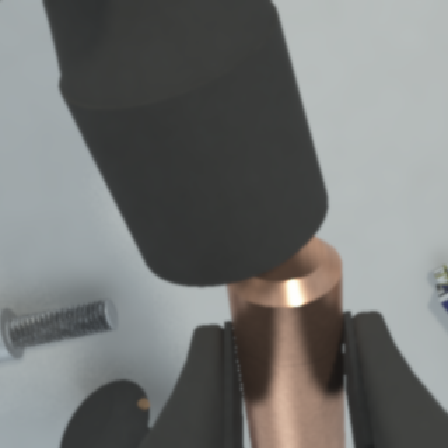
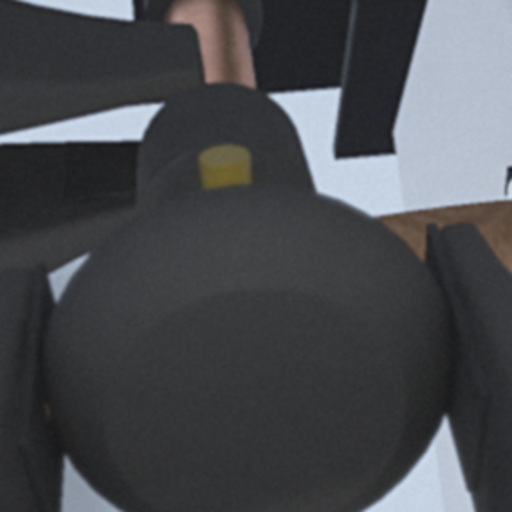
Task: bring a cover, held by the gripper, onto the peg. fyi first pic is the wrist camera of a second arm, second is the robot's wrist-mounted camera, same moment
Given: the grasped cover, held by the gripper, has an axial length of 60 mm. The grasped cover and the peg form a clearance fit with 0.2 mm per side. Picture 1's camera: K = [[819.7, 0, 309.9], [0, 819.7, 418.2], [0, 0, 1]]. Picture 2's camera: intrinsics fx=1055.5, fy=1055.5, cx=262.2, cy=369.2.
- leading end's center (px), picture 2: (221, 162)
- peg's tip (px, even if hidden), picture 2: (218, 176)
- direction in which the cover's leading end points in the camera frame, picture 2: [-0.09, -0.55, 0.83]

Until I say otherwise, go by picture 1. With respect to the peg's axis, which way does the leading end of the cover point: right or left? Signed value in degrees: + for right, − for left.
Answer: 12

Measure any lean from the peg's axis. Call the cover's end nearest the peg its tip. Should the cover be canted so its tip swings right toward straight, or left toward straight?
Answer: Left
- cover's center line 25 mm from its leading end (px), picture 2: (232, 245)

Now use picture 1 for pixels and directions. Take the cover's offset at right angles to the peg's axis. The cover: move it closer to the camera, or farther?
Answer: Closer
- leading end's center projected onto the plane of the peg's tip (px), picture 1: (238, 254)
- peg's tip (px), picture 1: (282, 254)
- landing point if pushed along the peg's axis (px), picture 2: (219, 145)
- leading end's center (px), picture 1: (234, 224)

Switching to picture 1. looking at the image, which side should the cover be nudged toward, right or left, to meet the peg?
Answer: right

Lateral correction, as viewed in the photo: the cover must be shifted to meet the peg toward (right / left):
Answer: Right

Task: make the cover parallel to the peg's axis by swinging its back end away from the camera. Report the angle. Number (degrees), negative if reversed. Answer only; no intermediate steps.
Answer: -1
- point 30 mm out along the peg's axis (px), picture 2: (230, 317)
